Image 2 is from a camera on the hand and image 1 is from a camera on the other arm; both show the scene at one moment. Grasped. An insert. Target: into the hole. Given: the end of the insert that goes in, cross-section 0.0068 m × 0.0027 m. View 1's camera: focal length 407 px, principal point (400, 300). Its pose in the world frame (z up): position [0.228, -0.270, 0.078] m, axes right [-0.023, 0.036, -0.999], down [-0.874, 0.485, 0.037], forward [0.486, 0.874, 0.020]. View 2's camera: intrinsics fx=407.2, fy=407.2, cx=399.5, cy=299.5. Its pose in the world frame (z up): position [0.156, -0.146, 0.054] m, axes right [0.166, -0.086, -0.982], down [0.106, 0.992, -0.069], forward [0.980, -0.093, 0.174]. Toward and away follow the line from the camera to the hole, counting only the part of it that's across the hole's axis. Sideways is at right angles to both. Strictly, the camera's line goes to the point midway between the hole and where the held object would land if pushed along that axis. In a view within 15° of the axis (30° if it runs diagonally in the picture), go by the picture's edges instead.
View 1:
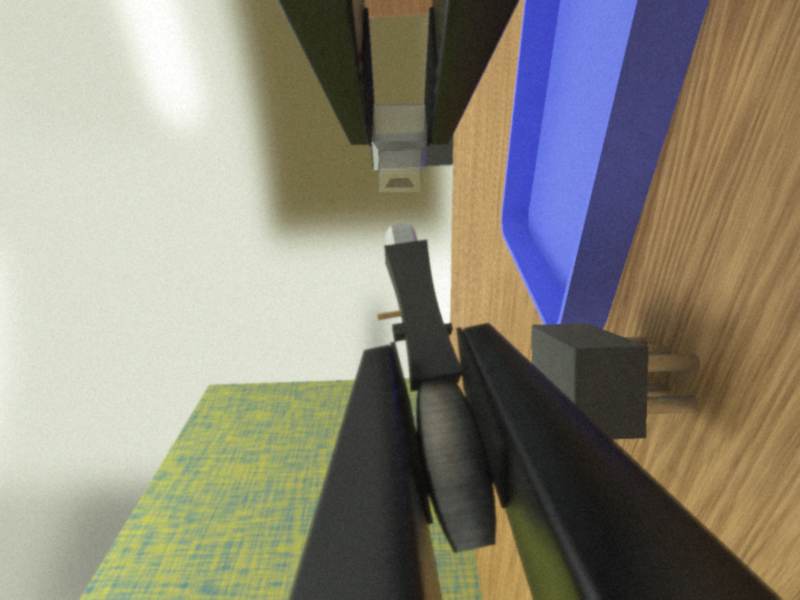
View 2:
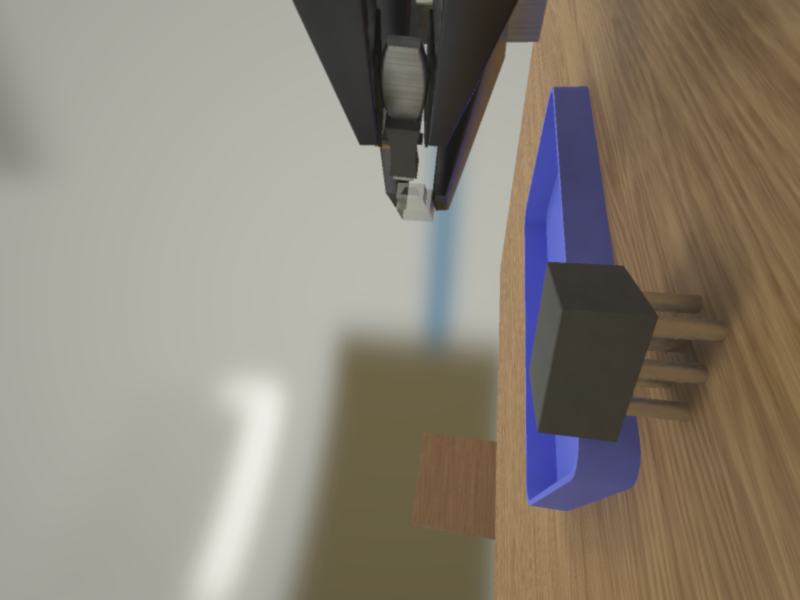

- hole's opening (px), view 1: (399, 183)
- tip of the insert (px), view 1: (400, 227)
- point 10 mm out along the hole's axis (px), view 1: (400, 215)
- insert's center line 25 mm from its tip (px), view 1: (423, 328)
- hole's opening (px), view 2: (410, 190)
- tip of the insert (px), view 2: (404, 176)
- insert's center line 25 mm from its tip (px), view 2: (403, 138)
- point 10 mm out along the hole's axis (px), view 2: (405, 180)
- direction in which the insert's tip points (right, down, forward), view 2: [0.01, 0.11, 0.99]
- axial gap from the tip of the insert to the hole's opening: 13 mm
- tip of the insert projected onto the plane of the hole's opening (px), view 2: (410, 190)
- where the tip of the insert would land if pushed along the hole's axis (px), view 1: (399, 183)
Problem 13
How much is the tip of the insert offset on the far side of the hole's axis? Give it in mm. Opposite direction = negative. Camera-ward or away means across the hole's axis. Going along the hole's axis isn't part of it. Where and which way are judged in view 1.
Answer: 0
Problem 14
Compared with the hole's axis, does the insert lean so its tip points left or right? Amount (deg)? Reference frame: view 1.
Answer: 9.9° left
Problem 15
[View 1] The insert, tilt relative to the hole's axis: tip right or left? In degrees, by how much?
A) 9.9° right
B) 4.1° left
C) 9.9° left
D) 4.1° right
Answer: C
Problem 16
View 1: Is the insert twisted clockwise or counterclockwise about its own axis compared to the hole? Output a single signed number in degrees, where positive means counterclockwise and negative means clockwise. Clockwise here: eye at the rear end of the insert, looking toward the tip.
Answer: 0.0
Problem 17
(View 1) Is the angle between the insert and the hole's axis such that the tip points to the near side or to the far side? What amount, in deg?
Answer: 1.1° to the far side
